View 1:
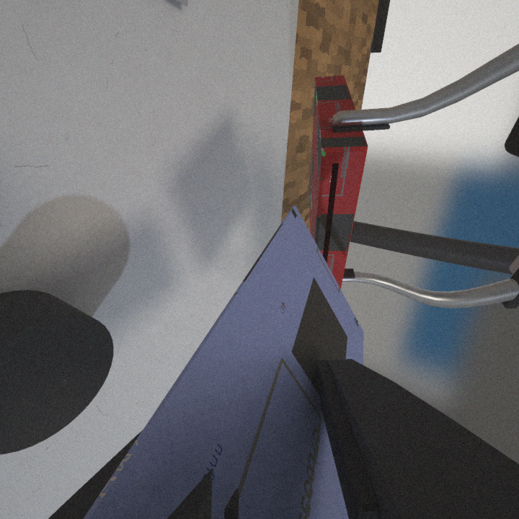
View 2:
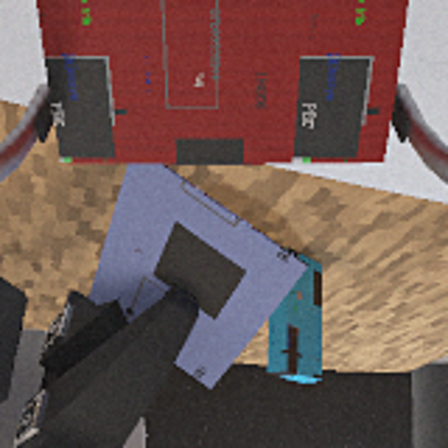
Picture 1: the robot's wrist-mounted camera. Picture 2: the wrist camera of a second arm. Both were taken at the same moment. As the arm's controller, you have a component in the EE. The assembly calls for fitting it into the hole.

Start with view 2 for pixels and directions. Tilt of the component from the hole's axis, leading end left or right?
right
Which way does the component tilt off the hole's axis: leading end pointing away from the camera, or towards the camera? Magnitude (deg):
towards, 11.7°
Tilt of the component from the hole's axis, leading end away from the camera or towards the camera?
towards
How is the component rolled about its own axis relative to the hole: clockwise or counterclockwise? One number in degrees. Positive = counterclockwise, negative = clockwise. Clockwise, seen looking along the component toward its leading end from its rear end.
+30.6
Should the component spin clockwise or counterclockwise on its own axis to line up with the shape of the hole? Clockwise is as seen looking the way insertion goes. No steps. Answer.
clockwise
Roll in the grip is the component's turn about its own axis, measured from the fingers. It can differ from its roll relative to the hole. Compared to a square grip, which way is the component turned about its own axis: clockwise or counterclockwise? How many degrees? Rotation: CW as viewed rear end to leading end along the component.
counterclockwise, 25.9°
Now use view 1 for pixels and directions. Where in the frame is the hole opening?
(328, 230)
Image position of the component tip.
(330, 273)
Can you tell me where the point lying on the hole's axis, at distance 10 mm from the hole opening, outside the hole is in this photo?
(329, 248)
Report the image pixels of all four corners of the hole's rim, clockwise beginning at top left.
(332, 164), (339, 164), (325, 276), (320, 276)
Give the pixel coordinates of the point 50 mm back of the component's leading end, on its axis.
(305, 399)
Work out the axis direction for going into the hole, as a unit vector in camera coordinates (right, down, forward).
[0.10, -0.72, 0.68]
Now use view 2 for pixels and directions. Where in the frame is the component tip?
(219, 204)
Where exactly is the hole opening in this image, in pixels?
(204, 143)
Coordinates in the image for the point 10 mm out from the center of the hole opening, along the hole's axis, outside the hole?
(204, 177)
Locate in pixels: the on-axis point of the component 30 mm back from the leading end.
(189, 264)
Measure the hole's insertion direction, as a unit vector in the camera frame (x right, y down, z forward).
[0.00, -0.87, -0.49]
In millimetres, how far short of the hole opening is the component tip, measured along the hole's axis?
18.5 mm
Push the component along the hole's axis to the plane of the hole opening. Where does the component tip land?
(219, 144)
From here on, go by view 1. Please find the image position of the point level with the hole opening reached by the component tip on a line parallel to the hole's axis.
(327, 237)
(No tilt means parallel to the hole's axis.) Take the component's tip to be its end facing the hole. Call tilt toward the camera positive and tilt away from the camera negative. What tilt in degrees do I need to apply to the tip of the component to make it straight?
+18.6°
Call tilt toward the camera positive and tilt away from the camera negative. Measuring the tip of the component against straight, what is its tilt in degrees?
-18.6°
